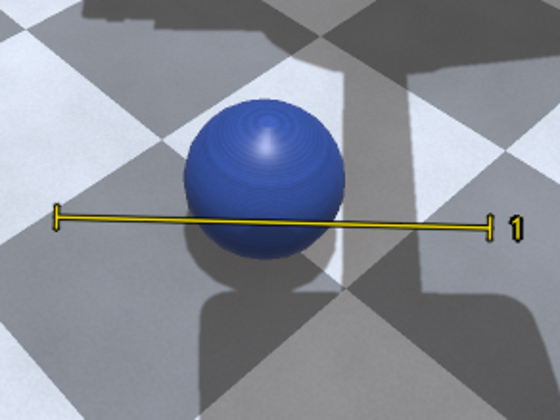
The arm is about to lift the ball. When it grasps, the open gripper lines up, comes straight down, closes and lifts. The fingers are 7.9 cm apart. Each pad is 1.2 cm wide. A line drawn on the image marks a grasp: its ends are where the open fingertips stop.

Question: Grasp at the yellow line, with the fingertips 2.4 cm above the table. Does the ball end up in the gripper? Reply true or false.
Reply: false
